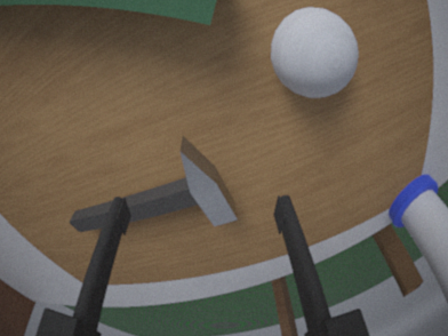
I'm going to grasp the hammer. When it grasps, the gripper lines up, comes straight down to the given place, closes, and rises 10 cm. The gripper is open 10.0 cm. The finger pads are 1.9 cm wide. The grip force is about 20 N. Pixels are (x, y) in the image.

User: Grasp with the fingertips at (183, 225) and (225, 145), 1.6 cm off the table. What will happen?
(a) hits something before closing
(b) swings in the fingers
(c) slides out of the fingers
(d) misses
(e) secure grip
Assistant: e
